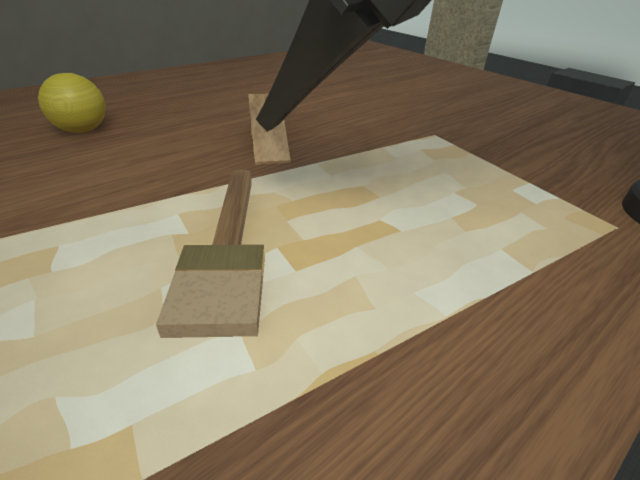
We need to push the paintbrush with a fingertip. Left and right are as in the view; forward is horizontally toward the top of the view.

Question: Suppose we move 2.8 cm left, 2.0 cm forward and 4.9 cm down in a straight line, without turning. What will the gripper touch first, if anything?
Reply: Nothing
